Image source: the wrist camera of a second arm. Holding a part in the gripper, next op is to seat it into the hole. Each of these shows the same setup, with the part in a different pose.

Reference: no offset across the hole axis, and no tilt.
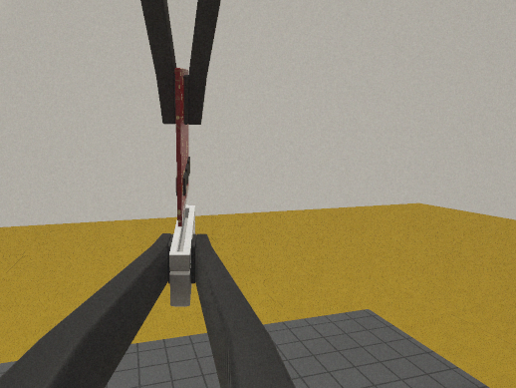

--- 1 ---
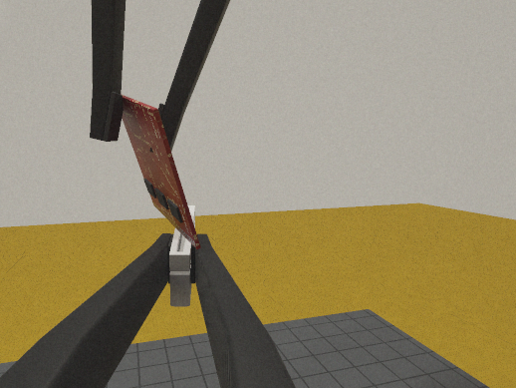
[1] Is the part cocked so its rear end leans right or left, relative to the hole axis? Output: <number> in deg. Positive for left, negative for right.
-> 15
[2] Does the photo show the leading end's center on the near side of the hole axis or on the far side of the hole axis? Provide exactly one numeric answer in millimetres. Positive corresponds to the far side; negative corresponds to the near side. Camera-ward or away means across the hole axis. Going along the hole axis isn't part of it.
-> -1.5
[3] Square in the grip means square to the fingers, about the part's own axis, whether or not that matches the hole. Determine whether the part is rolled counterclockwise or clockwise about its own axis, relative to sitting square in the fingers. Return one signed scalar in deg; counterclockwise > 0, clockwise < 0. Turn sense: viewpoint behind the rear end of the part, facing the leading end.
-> 33
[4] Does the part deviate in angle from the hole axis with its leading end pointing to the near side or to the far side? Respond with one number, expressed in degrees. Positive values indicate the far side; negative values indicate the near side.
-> 9
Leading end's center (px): (174, 224)

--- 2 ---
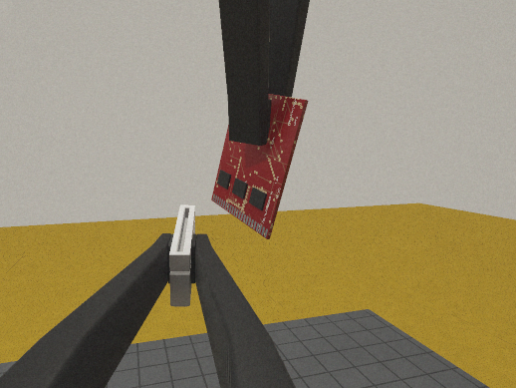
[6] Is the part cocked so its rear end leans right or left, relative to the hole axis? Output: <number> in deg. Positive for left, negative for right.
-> -11
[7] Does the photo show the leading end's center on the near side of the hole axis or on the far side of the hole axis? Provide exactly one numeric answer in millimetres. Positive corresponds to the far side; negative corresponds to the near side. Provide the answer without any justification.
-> 4.6
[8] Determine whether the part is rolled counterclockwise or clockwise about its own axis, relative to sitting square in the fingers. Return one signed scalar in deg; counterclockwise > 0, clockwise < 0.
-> -21
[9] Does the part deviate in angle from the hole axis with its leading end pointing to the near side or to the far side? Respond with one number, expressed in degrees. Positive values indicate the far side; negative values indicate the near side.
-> -4
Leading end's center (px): (237, 217)

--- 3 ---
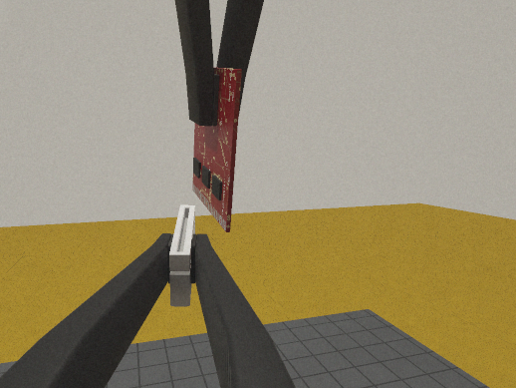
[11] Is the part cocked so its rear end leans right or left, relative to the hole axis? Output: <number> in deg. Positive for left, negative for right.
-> -2
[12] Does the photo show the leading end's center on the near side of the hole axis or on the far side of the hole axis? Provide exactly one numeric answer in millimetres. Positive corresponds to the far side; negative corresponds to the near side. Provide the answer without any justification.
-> -6.4
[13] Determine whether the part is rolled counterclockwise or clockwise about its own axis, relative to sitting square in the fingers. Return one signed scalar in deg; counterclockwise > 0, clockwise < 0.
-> 0
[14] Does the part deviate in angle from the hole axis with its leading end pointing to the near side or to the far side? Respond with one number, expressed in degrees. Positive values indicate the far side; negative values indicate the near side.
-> 1
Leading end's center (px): (208, 208)

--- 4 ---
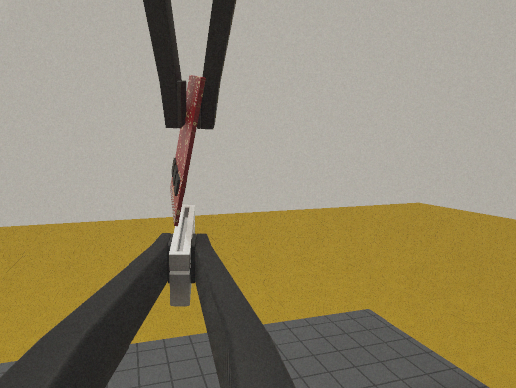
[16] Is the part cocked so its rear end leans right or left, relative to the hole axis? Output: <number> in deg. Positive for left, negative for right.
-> -10
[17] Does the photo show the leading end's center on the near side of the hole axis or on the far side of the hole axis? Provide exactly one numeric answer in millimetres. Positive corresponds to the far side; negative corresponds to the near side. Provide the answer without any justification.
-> 4.4
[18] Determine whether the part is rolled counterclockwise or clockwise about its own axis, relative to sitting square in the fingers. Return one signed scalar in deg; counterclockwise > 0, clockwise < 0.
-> 11
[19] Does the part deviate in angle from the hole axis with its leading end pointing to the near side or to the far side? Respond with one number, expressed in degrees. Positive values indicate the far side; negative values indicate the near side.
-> 0
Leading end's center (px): (173, 205)
